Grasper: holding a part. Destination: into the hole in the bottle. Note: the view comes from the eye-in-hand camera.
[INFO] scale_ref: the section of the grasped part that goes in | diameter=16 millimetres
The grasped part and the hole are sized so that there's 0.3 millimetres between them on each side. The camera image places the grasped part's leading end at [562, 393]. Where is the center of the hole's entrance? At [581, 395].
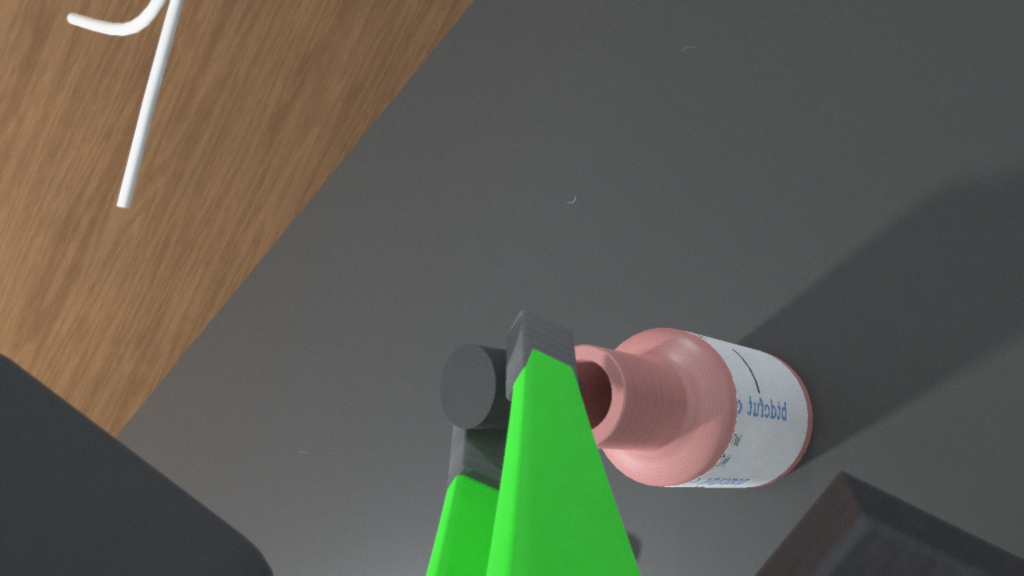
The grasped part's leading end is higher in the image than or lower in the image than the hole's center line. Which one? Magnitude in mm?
0.1 mm lower
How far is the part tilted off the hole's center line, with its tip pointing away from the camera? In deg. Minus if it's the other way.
-8
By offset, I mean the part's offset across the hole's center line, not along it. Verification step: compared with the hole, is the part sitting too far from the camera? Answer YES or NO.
NO
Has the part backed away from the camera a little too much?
No
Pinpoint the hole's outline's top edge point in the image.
[585, 359]
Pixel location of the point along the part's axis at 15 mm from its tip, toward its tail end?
[512, 389]
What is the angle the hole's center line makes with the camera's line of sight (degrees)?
34
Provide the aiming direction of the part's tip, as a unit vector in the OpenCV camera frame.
[0.73, 0.12, 0.68]
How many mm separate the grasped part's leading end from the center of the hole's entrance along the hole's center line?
8.9 mm
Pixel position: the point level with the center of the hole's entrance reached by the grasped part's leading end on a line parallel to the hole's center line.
[584, 396]
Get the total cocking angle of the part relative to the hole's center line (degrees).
9
